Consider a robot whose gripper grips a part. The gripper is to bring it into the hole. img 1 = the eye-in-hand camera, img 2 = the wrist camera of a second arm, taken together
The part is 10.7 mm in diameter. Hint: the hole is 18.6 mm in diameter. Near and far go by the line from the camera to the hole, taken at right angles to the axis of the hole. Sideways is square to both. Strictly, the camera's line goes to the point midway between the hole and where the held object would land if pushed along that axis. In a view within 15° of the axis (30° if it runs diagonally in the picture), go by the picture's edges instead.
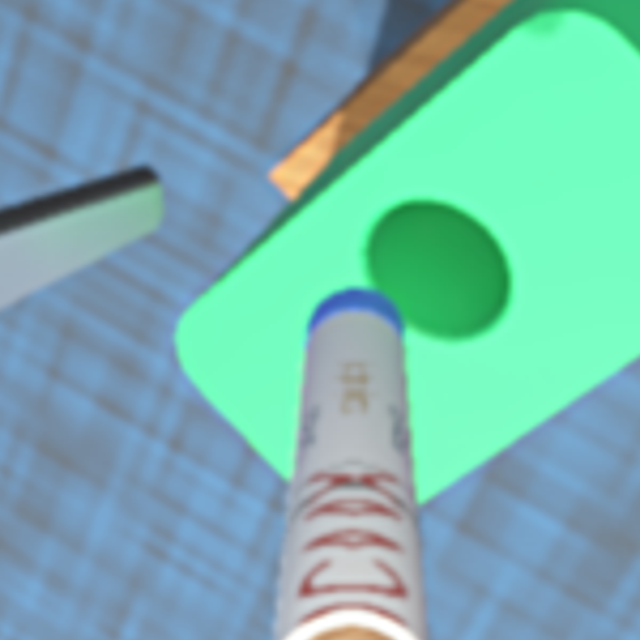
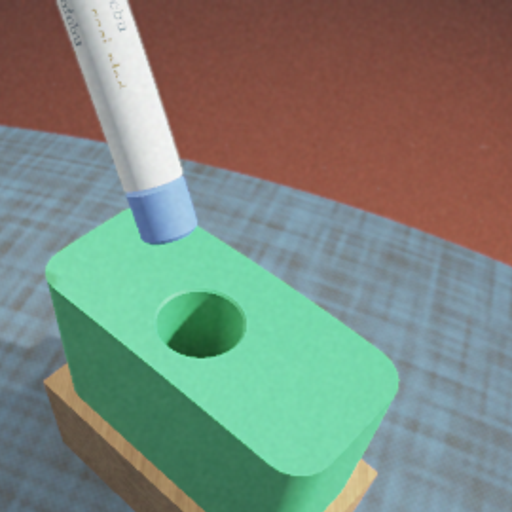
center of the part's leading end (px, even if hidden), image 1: (355, 332)
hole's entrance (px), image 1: (436, 270)
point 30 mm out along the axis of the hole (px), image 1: (331, 409)
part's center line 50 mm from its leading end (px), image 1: (353, 502)
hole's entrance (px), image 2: (200, 321)
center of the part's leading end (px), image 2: (170, 235)
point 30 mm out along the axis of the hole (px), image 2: (204, 211)
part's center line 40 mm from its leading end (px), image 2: (100, 25)
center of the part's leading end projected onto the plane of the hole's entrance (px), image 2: (172, 320)
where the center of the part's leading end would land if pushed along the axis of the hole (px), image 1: (436, 227)
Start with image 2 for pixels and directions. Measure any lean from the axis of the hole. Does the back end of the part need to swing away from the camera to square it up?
No
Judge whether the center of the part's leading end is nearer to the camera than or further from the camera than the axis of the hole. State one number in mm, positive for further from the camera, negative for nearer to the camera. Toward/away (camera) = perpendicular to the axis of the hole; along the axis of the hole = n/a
0
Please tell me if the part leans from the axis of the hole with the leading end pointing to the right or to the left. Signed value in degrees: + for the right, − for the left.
17
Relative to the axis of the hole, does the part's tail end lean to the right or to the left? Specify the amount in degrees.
left, 17°
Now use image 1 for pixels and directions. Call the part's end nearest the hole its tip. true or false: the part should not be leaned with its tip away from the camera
true
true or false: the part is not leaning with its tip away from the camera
false
